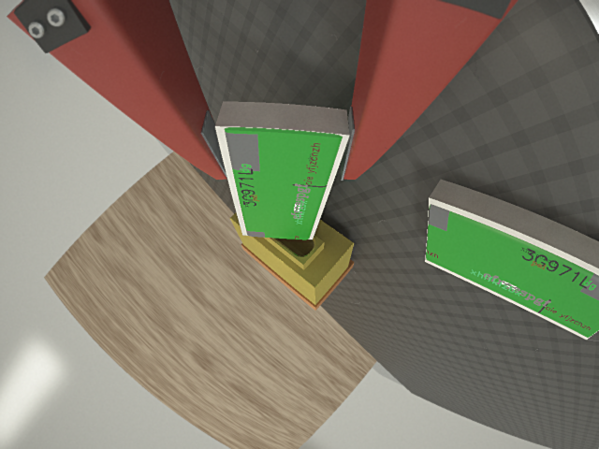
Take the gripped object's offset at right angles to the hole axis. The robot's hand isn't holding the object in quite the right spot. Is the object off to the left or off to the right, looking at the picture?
It's off to the left.
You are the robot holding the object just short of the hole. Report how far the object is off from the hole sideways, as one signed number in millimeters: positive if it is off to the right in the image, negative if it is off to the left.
-4 mm
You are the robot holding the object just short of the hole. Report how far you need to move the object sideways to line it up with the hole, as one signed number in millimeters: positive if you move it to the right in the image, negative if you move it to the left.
+4 mm
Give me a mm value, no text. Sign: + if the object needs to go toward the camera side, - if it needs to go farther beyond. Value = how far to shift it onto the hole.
-2
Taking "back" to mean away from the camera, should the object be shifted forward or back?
back
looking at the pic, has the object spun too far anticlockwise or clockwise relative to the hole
anticlockwise
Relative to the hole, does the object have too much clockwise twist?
No.
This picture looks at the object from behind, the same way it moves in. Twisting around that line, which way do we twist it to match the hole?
Clockwise.
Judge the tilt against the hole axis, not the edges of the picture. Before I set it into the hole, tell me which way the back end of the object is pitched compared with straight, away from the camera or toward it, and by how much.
Toward the camera by 9°
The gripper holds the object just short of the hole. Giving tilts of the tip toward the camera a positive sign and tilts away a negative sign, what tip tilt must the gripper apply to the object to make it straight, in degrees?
+9°
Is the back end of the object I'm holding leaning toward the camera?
Yes.
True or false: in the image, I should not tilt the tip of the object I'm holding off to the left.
True
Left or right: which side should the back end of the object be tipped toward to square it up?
Left
